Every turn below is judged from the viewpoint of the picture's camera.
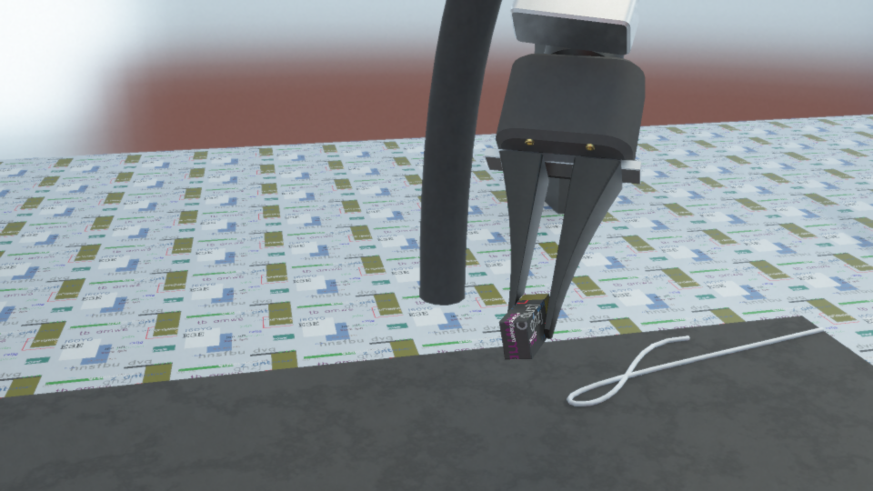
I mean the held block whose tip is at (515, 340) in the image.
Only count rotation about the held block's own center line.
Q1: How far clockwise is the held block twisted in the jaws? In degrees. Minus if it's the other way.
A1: -12.1
